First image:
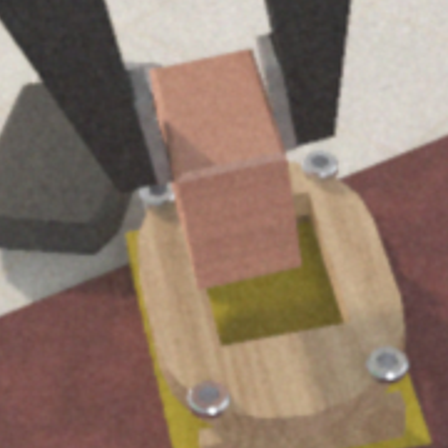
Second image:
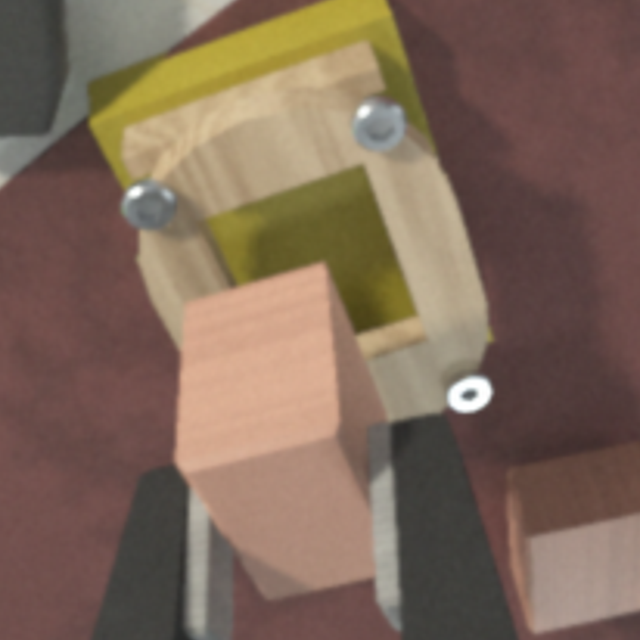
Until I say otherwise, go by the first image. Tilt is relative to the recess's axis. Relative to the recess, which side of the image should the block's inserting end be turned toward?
Left
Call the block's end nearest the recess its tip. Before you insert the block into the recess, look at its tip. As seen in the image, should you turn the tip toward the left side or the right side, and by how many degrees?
The left side, 4 degrees
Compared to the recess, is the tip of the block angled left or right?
Right.
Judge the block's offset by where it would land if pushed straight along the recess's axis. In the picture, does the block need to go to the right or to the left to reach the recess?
It needs to go to the right.
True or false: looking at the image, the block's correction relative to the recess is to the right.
True
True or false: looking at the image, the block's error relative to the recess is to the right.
False
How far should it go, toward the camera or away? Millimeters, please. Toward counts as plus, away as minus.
-0.8 mm
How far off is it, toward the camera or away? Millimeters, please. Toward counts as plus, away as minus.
+0.8 mm
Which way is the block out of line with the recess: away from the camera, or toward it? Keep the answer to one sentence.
It is out of line toward the camera.
